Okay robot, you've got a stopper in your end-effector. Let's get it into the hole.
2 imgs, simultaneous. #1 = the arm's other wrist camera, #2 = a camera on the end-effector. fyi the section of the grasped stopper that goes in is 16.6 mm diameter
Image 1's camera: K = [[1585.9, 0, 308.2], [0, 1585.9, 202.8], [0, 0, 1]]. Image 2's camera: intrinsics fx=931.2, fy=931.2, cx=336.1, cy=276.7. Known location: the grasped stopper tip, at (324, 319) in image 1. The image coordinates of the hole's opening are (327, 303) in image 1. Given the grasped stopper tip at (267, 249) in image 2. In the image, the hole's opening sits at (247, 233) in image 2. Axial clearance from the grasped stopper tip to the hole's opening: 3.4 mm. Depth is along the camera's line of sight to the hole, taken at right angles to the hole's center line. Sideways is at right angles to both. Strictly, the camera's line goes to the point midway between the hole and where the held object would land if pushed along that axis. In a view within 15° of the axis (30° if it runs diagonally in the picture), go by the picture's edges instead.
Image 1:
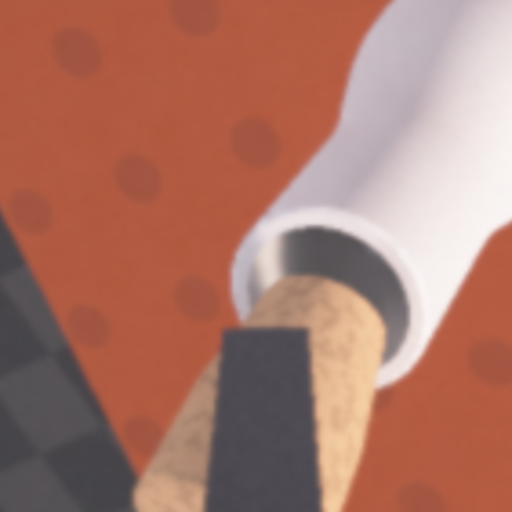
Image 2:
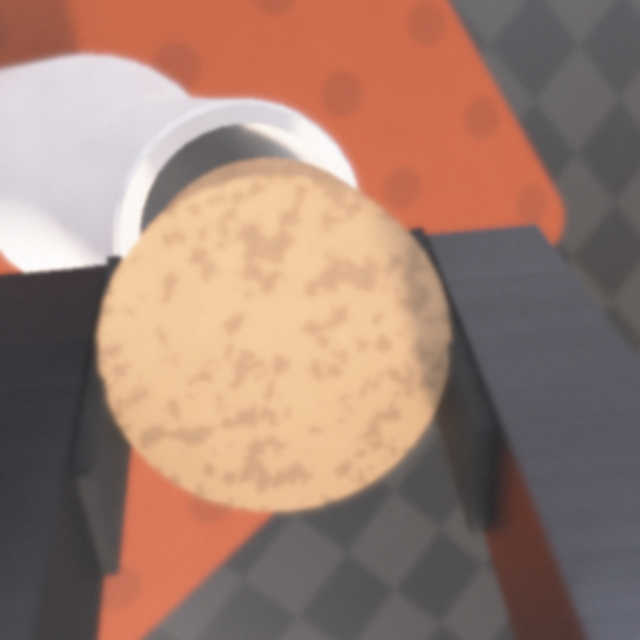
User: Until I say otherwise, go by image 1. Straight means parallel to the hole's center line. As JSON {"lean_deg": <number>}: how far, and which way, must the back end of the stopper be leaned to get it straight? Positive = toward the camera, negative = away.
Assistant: {"lean_deg": 19}
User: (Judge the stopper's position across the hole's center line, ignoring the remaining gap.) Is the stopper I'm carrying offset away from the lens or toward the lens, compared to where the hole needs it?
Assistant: It's offset toward the lens.
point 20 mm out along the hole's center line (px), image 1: (253, 409)
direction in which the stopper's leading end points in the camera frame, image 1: [0.35, -0.70, 0.62]
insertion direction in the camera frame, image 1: [0.34, -0.42, 0.84]
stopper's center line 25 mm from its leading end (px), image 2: (277, 349)
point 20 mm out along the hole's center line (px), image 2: (362, 278)
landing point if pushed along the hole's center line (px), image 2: (252, 243)
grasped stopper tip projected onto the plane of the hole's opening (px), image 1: (335, 302)
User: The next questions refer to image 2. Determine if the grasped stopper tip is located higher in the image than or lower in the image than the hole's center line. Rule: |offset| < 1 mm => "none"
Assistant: none
